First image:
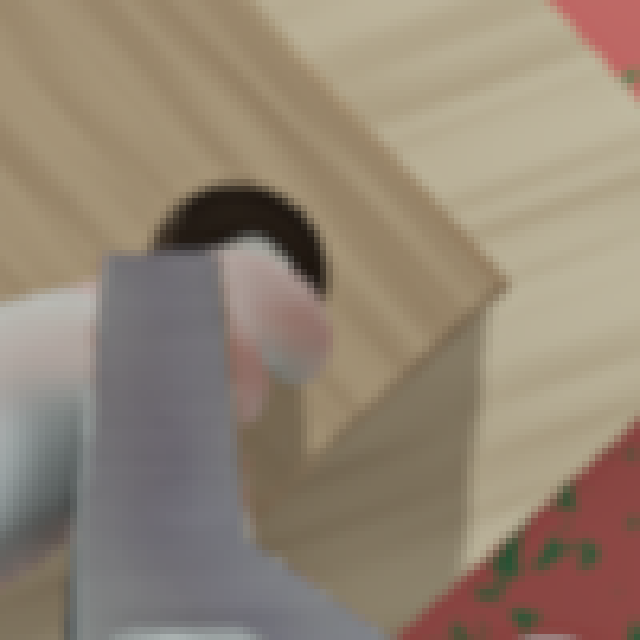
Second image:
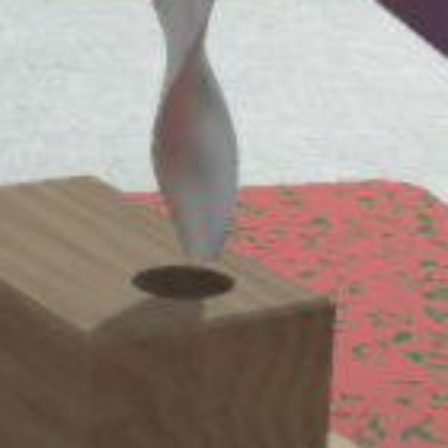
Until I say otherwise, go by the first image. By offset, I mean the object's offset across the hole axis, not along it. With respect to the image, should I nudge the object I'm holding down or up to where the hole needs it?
up

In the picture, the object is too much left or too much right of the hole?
Too much right

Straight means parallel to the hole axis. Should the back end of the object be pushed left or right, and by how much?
Right, 7°

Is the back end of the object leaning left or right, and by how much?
Left, 7°
